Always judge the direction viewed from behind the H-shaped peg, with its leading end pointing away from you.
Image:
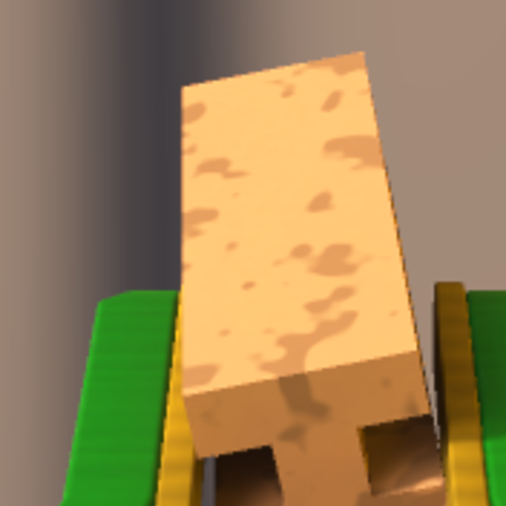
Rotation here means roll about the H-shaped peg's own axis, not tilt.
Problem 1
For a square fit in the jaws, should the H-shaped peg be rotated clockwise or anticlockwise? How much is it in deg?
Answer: clockwise, 11°
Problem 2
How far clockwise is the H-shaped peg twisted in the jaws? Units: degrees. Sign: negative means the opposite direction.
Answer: -11
